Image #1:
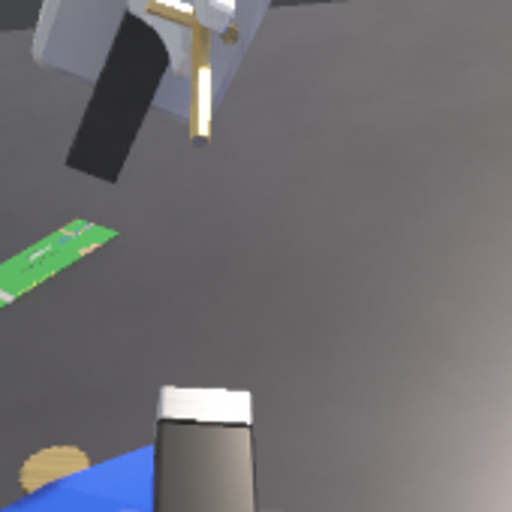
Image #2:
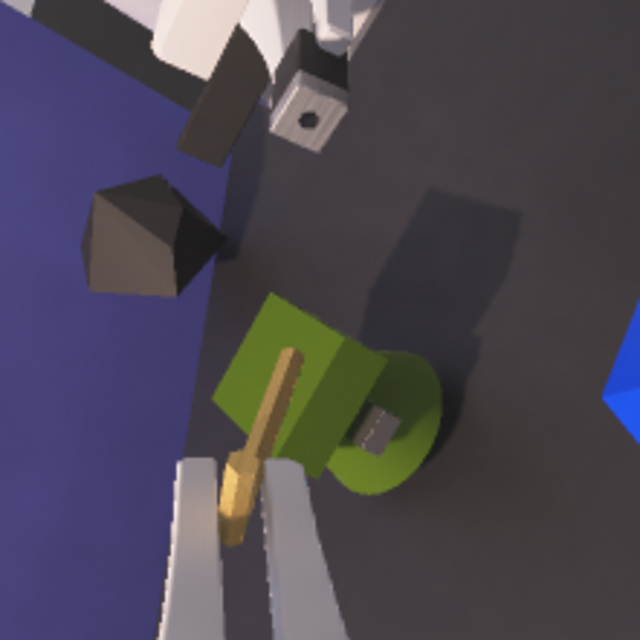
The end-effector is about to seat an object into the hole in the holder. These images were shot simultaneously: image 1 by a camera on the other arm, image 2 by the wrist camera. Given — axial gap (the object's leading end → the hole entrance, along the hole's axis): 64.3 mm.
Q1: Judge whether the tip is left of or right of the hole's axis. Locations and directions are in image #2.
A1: Left

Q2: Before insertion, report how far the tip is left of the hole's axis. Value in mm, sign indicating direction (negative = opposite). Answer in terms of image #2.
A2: +1.9

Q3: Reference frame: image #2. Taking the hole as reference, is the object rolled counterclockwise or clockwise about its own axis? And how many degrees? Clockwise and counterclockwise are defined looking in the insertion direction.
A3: Unclear from this view: probably between 2° counterclockwise and 33° counterclockwise. A closer look or another angle would help.

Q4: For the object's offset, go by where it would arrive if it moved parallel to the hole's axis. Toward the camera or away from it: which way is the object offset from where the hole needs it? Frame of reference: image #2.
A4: Toward

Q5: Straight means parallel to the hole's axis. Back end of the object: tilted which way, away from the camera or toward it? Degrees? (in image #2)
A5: Toward the camera, 7°

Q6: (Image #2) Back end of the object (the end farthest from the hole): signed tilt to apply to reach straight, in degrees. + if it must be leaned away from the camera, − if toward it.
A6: 7°

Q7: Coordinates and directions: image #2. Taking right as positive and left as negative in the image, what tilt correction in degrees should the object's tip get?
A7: -12°

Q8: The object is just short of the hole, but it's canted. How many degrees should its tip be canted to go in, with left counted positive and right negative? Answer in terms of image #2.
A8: +12°

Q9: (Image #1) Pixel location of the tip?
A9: (199,141)

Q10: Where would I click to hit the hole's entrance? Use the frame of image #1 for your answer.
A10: (201,416)

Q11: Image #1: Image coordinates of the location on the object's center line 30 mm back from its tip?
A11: (201,28)

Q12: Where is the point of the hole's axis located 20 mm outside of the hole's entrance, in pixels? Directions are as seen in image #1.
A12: (200,316)

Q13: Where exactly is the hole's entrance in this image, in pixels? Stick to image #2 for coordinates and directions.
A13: (309,120)

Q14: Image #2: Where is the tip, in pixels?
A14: (292,356)

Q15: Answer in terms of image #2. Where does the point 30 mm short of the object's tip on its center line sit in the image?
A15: (236,510)

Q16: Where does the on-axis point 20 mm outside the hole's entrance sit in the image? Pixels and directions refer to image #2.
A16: (308,181)

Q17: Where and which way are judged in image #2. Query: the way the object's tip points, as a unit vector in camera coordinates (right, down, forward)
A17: [0.36, -0.61, 0.71]

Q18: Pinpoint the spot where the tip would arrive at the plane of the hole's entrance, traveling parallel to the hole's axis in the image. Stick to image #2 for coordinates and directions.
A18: (299,115)

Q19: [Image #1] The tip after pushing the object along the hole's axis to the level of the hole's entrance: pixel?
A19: (201,405)

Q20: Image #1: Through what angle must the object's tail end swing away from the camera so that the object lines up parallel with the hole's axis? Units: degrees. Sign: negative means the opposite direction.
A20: +14

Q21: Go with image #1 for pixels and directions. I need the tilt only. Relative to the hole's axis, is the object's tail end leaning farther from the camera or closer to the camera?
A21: Closer
